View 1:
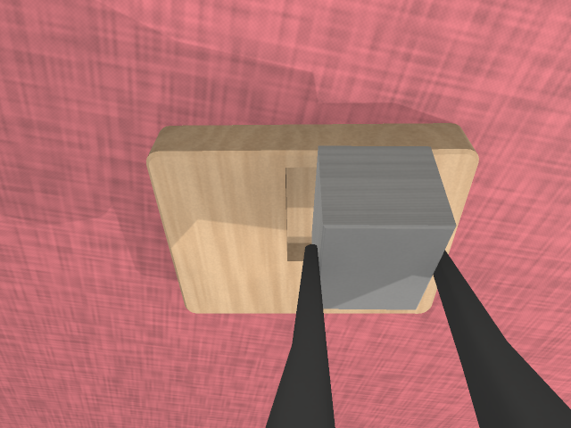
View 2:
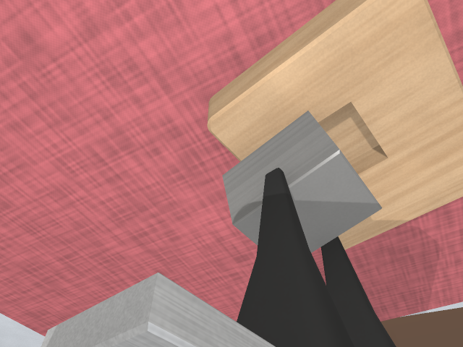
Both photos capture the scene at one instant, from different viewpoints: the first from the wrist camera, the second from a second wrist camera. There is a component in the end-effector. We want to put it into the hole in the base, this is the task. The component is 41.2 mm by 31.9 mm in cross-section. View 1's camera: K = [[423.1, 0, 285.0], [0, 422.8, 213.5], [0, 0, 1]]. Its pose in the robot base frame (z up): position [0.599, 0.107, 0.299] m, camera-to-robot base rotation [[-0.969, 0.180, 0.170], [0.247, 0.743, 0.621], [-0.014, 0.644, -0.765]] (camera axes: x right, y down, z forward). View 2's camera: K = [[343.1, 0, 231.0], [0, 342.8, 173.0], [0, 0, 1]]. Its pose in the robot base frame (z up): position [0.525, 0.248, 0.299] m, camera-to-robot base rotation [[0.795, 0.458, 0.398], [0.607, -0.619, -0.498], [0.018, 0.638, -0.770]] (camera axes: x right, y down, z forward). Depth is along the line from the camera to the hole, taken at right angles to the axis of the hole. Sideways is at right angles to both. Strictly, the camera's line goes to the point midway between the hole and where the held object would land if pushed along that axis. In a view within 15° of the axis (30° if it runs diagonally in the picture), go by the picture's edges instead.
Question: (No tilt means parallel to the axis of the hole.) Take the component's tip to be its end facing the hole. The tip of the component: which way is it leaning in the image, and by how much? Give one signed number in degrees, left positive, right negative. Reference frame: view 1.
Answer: -2°
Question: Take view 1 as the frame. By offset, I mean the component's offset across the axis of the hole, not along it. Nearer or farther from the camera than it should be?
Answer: nearer
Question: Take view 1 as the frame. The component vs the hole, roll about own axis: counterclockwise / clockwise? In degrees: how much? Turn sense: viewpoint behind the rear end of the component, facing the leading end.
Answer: 1° clockwise
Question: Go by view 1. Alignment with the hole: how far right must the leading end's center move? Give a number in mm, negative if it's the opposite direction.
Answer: -11
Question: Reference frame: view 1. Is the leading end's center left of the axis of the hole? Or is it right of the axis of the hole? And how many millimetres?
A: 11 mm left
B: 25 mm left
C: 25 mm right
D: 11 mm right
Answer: D
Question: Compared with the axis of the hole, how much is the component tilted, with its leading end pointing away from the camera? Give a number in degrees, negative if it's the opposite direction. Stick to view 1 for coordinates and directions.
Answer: -9
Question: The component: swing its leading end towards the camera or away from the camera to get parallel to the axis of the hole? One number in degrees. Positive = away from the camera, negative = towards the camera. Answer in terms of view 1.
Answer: 9
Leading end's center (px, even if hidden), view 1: (364, 194)
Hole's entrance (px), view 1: (334, 218)
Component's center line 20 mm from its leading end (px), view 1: (371, 244)
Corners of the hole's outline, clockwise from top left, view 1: (285, 167), (391, 166), (375, 261), (287, 261)
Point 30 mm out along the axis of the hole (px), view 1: (342, 285)
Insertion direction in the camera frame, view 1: [0.01, -0.64, 0.76]
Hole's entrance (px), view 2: (322, 159)
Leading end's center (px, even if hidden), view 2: (285, 168)
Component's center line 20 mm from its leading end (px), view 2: (300, 198)
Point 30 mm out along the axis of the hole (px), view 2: (341, 212)
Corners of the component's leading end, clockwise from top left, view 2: (224, 174), (307, 112), (344, 162), (267, 215)
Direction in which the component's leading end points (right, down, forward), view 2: [-0.14, -0.55, 0.82]
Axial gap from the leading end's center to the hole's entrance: 3 mm
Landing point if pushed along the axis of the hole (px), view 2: (284, 163)
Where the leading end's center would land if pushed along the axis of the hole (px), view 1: (362, 188)
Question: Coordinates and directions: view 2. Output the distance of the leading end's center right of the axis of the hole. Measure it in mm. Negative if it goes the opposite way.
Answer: -15
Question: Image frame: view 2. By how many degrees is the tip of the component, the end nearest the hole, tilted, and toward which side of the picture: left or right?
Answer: 9° to the left
